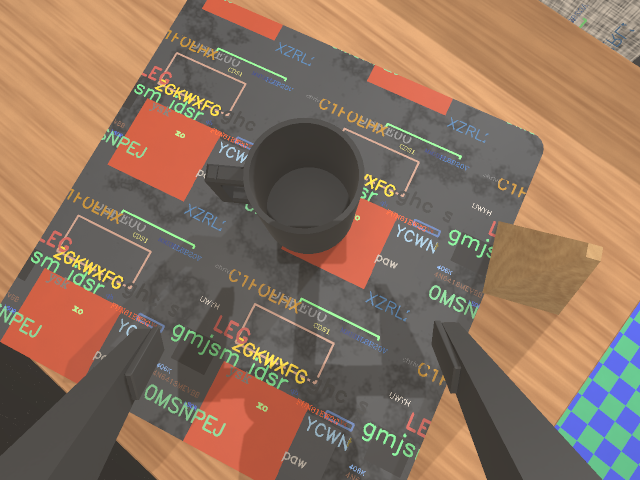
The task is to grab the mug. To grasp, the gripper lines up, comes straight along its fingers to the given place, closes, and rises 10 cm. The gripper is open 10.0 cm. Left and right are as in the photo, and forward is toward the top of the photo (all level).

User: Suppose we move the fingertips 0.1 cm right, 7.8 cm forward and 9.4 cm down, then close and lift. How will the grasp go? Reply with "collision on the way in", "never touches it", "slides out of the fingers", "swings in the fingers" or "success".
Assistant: success

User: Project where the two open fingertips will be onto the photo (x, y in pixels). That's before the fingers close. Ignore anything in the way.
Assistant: [229, 201] and [388, 198]

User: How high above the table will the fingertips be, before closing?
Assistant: 7.3 cm

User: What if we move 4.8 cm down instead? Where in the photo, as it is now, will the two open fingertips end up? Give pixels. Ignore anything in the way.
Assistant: [200, 332] and [406, 327]

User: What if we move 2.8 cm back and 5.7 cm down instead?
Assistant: [203, 389] and [404, 385]
